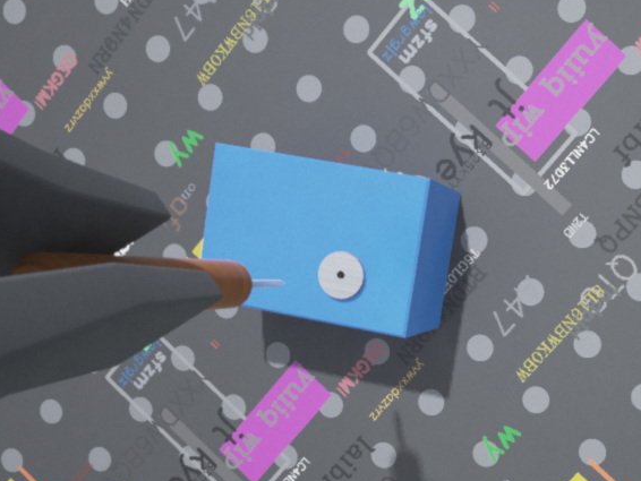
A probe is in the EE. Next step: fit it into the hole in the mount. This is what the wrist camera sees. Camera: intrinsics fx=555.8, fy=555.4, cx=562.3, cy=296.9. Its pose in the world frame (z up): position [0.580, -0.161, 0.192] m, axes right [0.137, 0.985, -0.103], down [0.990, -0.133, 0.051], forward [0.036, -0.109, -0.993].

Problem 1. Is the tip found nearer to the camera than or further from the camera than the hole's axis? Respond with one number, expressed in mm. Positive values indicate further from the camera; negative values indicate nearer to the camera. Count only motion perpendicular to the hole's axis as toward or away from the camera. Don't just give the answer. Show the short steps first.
Tip at (284, 282), hole at (340, 275)
Gap along the axis ≈ 23.6 mm
Pushed straight in, it lands at (332, 281)
Its miss has a component of 8.7 px further from the camera
Scale that way ≈ 3.18 px/mm
Offset = 8.7 / 3.18 = 2.7 mm
Answer: +2.7

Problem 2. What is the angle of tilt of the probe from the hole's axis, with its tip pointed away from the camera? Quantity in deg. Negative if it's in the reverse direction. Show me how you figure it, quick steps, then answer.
If it were straight, the probe would be seen about 32° from end-on
It's seen about 29° from end-on
Its rear end leans 32 - 29 = 3° nearer to the camera, so its tip points further from the camera
Answer: +3

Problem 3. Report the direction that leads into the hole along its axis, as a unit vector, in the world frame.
[0.00, 0.00, -1.00]

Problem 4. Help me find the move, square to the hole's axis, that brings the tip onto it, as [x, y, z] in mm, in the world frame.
[-1.4, 2.9, 0.0]

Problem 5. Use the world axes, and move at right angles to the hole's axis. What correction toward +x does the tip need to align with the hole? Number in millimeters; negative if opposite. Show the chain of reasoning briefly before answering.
Move toward the bottom of the picture ≈ -1.7 mm, along [0.99, -0.11, 0.00]
Move further from the camera ≈ -2.7 mm, along [-0.11, -0.99, 0.00]
x: -1.7 × 0.99 + -2.7 × -0.11 = -1.4 mm
Answer: -1.4

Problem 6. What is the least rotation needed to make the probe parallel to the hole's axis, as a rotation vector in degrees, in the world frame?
[3, 0, 0]

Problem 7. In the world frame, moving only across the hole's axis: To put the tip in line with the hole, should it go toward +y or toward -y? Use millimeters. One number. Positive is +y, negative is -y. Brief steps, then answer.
Move toward the bottom of the picture ≈ -1.7 mm, along [0.99, -0.11, 0.00]
Move further from the camera ≈ -2.7 mm, along [-0.11, -0.99, 0.00]
y: -1.7 × -0.11 + -2.7 × -0.99 = 2.9 mm
Answer: +2.9
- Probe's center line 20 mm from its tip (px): (235, 284)
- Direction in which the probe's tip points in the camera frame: [0.05, -0.04, 1.00]
